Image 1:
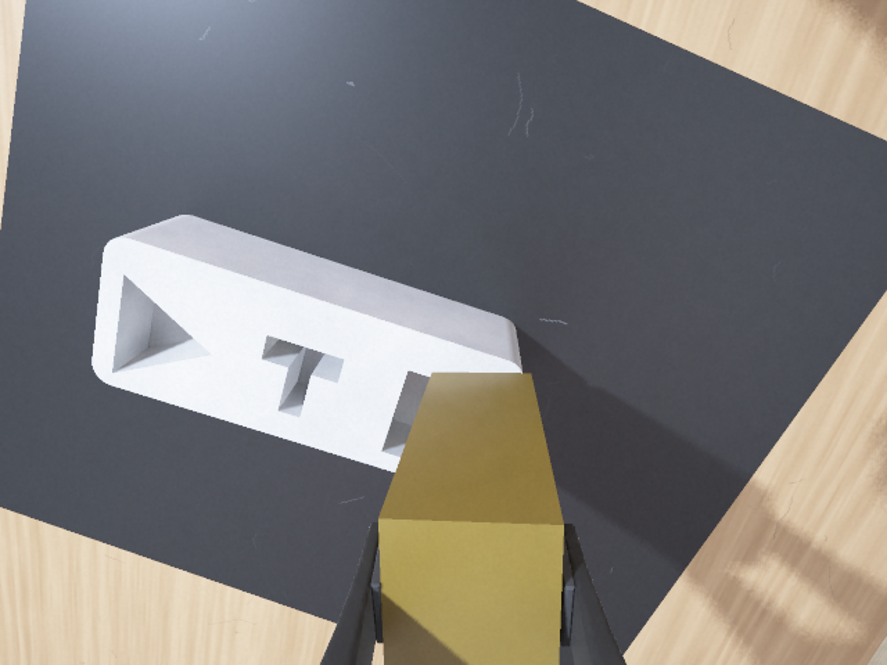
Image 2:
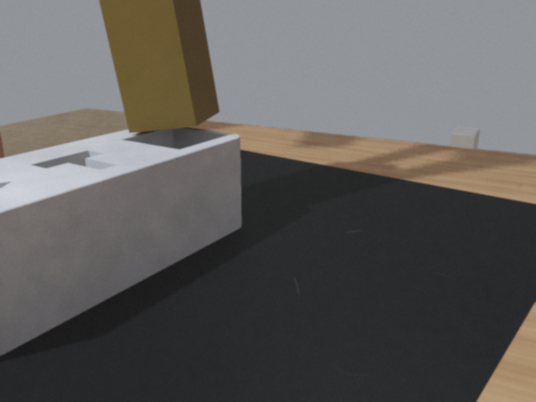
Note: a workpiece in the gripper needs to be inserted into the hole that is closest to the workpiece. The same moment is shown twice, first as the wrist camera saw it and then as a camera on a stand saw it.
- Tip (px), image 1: [481, 419]
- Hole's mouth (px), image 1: [440, 426]
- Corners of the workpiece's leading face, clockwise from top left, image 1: [431, 371], [531, 373], [529, 465], [433, 463]
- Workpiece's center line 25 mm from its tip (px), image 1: [479, 444]
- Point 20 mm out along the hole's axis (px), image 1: [437, 453]
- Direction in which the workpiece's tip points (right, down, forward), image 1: [0.08, -0.22, 0.97]
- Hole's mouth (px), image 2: [175, 137]
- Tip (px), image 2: [176, 122]
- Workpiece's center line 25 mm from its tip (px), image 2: [167, 76]
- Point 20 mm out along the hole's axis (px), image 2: [173, 99]
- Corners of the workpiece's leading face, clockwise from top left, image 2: [129, 133], [158, 118], [219, 112], [196, 126]
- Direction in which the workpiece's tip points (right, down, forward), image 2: [0.14, 0.93, 0.33]
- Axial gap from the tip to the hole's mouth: 0.5 cm
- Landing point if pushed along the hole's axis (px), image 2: [176, 130]
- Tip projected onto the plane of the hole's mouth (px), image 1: [481, 413]
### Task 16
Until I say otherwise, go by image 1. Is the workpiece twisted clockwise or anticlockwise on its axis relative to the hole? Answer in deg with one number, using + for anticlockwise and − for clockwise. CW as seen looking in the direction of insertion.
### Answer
19
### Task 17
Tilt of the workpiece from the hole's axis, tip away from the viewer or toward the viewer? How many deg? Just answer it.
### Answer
8° away
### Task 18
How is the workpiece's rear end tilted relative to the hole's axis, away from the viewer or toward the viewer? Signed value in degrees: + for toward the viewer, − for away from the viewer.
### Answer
8
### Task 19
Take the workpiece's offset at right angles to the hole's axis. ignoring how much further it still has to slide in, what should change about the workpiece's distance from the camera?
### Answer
make it farther
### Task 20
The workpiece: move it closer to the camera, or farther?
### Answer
Farther
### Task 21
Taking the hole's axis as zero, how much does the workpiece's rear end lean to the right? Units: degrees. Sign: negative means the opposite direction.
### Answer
-2
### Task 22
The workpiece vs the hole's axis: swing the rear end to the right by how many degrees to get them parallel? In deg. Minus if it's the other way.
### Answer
2
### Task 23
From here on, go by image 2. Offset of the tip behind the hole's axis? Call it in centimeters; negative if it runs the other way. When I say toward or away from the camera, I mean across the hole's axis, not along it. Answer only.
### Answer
1.8
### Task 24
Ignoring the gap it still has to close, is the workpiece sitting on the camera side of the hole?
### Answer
No
